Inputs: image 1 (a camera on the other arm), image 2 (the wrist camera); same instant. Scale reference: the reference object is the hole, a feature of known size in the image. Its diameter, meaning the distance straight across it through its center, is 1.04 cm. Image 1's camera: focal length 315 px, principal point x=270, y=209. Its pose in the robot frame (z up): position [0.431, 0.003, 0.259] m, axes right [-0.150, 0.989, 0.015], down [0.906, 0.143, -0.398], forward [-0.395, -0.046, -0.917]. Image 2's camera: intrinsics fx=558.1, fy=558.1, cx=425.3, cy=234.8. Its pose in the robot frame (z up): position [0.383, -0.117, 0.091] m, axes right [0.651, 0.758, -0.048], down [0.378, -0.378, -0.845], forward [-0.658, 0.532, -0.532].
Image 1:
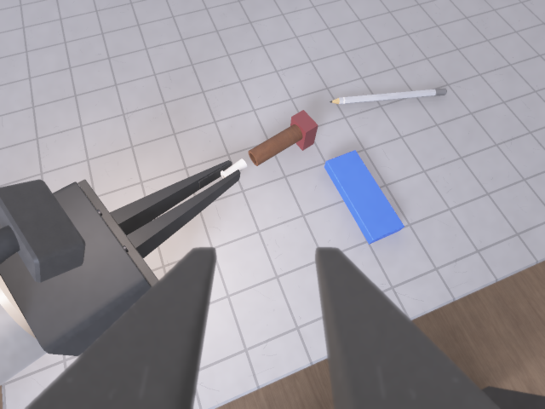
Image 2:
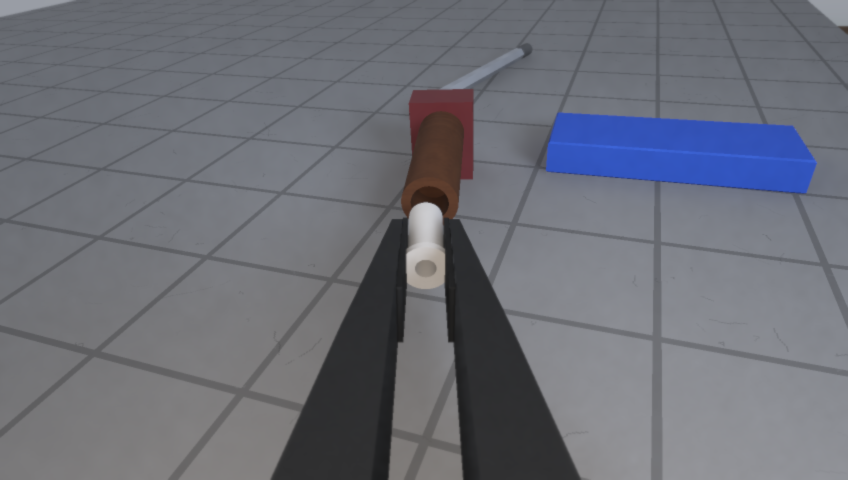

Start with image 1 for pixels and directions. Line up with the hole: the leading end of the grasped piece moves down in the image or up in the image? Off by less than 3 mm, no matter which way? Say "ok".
ok
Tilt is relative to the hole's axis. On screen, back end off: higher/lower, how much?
Lower, 4.5°
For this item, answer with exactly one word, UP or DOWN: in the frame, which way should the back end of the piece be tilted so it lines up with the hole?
UP
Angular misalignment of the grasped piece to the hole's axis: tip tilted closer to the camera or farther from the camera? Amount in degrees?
2.3° farther
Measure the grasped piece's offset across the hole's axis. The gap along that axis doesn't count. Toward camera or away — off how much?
0.9 mm toward the camera.
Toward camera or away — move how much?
0.9 mm away from the camera.
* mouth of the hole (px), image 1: x=253, y=158
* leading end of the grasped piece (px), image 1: x=244, y=162
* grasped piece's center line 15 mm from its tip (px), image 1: x=230, y=172
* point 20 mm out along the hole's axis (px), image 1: x=234, y=169
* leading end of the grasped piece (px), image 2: x=425, y=217
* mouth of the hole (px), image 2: x=429, y=203
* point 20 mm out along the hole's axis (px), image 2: x=422, y=243
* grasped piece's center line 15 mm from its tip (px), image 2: x=425, y=249
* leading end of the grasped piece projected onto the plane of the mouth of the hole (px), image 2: x=428, y=199
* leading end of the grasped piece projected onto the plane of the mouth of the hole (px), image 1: x=252, y=157
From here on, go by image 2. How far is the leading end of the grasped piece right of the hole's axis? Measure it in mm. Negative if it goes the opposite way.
-0.4
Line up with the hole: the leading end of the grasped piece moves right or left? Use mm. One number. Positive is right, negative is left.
0.4
